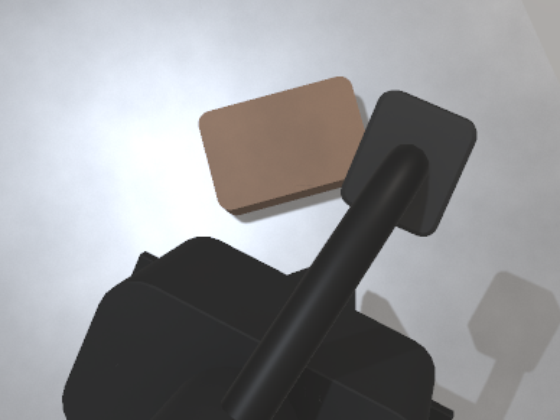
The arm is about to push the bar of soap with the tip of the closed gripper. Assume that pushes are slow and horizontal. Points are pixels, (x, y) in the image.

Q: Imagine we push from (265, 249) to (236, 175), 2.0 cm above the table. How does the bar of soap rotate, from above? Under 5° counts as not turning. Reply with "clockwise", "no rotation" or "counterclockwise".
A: clockwise
